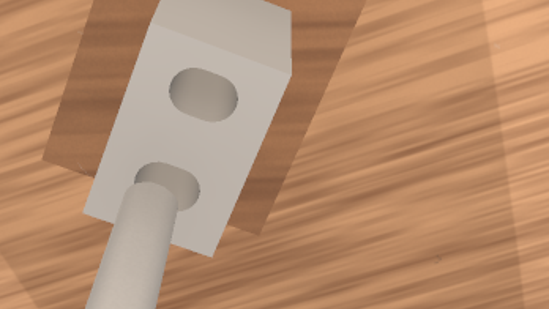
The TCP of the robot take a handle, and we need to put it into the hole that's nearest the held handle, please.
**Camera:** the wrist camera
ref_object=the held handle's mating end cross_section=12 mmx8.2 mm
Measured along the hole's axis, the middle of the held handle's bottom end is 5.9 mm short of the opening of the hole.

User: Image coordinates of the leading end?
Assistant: (153, 193)
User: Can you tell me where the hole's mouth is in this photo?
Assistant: (167, 187)
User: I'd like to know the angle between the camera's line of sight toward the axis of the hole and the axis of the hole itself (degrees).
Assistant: 30°
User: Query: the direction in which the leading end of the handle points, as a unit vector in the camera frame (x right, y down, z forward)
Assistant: [0.03, -0.40, 0.92]
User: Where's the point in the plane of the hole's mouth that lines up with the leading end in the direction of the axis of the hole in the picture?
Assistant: (157, 180)
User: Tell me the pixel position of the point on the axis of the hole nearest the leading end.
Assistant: (163, 200)
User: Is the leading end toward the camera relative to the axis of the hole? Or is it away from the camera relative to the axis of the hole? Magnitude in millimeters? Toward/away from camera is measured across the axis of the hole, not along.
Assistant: toward, 1.0 mm
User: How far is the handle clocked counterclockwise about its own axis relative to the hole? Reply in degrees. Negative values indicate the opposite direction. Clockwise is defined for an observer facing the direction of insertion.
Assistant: 0
